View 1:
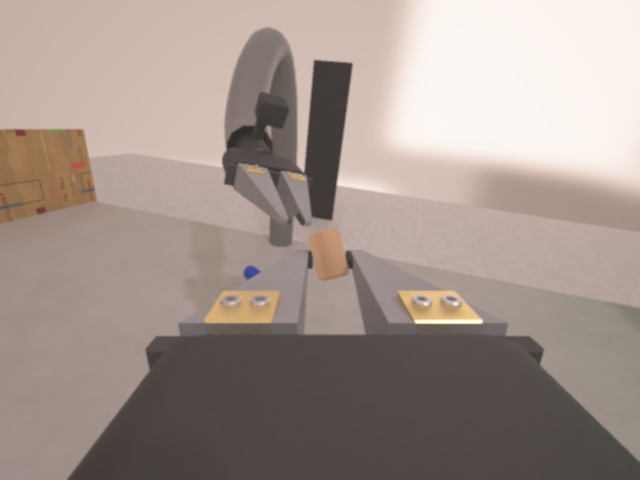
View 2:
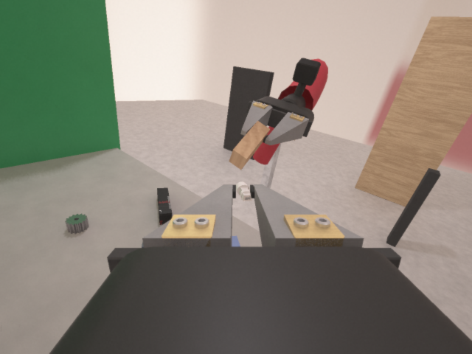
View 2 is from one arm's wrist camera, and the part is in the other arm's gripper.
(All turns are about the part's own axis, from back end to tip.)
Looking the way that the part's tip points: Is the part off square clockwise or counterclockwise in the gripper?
Counterclockwise

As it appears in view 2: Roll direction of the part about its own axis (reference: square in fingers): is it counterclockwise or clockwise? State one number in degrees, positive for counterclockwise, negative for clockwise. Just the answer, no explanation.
-14

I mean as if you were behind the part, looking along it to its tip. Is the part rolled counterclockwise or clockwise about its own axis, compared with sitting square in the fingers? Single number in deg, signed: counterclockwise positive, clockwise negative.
14

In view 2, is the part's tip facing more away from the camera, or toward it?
Toward

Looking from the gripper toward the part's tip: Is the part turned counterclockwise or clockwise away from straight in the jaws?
Counterclockwise
